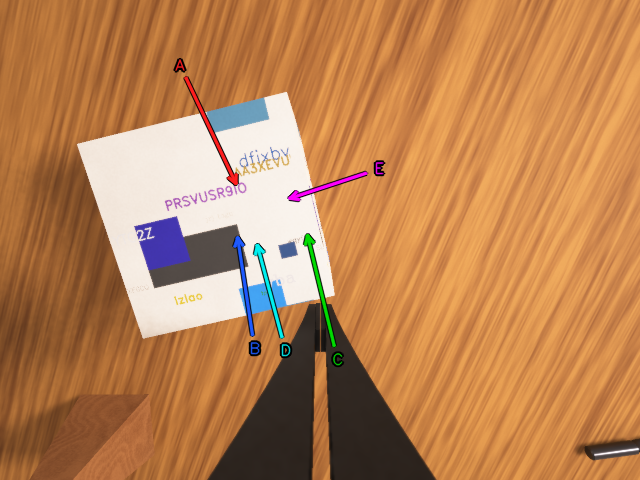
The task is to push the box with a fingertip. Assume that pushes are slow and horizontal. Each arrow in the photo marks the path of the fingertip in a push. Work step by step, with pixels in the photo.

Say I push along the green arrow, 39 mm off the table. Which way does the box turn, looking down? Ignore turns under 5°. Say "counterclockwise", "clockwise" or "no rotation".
Center of mass: (236, 216)
Path: (334, 345) to (307, 235)
Looking along the push, its line passes 33 mm right of the center of mass.
Pushing on the right turns it counterclockwise.
Answer: counterclockwise
